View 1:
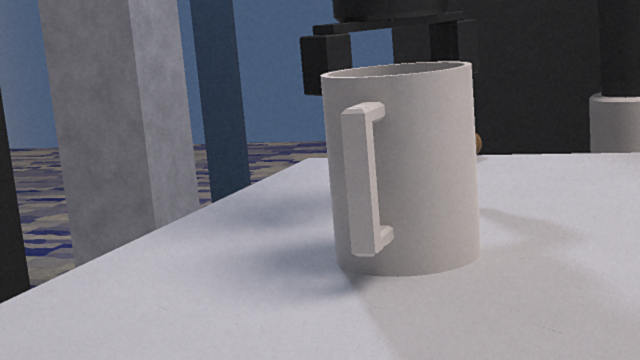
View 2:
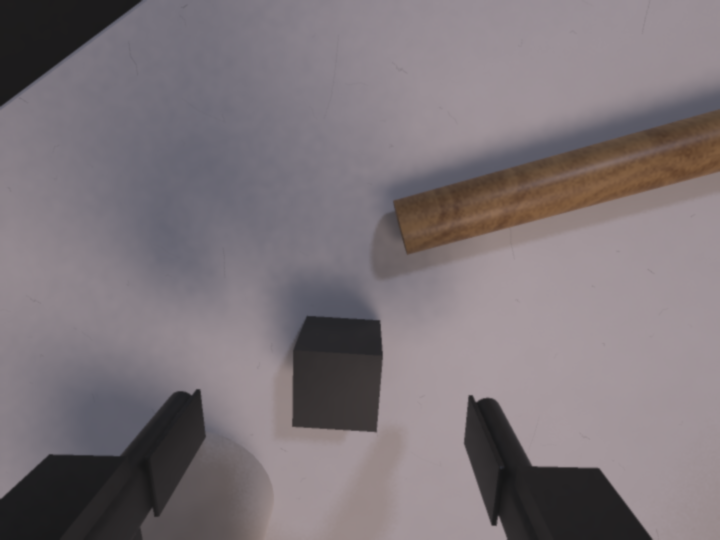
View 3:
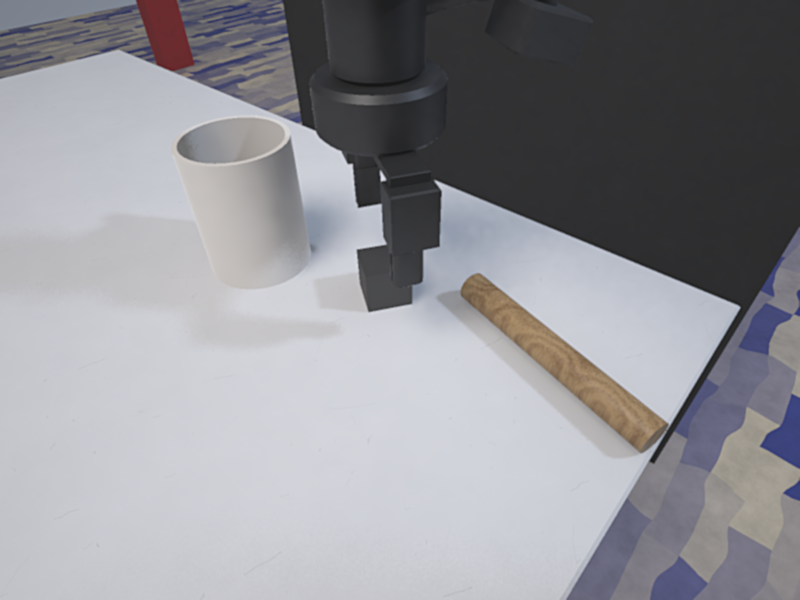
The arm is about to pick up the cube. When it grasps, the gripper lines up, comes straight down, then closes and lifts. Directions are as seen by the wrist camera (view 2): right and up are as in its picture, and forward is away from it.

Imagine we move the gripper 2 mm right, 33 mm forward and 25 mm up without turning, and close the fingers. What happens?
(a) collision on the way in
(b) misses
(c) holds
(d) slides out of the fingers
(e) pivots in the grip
c

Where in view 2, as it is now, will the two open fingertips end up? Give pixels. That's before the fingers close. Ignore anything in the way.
(239, 324) and (448, 328)

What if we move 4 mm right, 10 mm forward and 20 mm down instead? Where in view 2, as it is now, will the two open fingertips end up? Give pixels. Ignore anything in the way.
(226, 457) and (469, 463)

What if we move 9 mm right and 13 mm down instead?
(230, 452) and (493, 458)

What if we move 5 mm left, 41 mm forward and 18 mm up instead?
(230, 336) and (428, 340)

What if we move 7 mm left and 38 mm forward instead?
(223, 380) and (425, 384)
